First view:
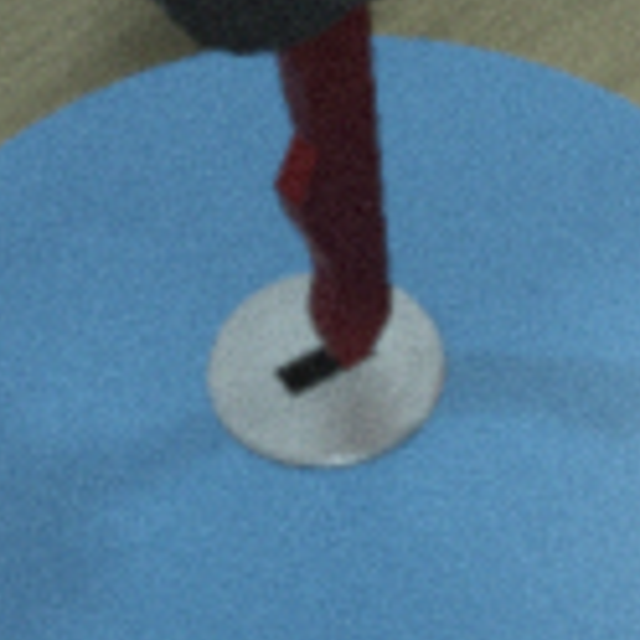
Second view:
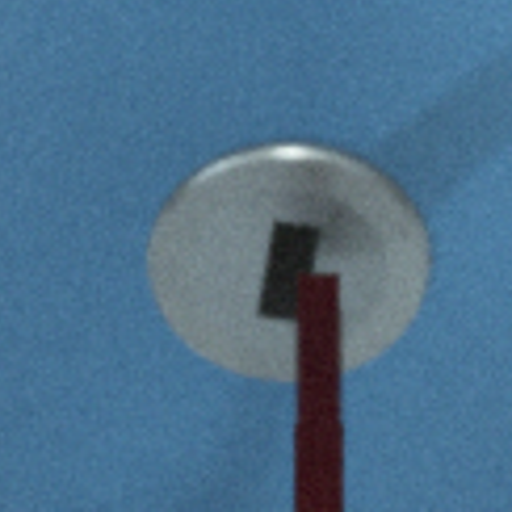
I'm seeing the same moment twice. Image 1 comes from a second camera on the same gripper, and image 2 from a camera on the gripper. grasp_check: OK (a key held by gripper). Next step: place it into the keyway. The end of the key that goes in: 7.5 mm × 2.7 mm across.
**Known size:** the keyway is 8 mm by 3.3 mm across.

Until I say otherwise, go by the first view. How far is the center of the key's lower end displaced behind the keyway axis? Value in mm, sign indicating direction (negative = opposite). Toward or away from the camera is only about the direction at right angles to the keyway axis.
-1.2

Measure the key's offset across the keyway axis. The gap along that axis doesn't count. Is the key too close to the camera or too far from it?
Too close

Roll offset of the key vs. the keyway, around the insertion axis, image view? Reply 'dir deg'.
ccw 9

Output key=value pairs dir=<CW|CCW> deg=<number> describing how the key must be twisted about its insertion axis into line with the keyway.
dir=CW deg=9

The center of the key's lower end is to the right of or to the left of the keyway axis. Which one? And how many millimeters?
Right, 1.9 mm

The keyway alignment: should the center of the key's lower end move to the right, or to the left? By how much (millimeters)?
Left, 1.9 mm

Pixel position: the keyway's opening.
(325, 362)

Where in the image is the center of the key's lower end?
(348, 354)

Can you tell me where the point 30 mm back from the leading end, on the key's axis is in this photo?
(314, 60)

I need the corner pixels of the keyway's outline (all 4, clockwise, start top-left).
(272, 371), (357, 326), (378, 354), (292, 399)

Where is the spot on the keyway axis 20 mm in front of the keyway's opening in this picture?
(301, 185)

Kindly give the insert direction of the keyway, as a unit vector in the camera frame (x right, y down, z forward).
[0.06, 0.41, 0.91]

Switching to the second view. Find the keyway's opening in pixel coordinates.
(288, 271)

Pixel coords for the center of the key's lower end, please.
(318, 286)

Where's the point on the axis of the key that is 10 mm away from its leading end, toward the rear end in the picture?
(318, 416)

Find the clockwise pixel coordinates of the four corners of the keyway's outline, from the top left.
(273, 220), (322, 226), (303, 322), (256, 316)

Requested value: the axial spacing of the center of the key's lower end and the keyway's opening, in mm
2.2 mm

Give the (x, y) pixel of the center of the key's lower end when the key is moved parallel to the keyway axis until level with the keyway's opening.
(318, 260)

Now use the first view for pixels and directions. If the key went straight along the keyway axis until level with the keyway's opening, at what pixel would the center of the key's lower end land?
(349, 371)

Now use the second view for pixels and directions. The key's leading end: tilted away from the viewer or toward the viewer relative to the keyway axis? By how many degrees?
0°
